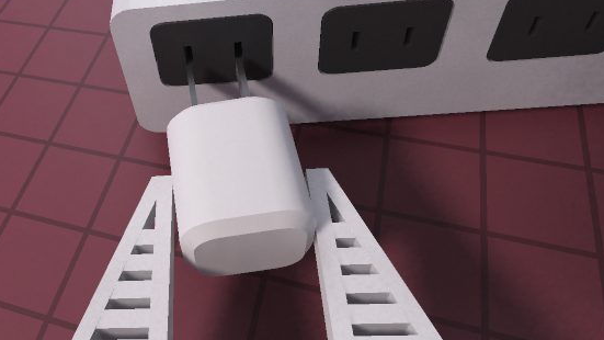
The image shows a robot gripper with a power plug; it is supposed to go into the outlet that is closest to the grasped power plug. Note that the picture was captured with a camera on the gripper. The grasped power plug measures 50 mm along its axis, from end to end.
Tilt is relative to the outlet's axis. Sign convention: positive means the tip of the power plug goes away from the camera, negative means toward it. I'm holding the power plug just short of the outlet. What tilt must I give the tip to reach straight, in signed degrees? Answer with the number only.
2
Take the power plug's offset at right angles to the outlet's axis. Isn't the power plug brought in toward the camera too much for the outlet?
No
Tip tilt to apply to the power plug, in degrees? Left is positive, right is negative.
-7°
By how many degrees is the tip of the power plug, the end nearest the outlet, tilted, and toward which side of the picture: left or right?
7° to the left
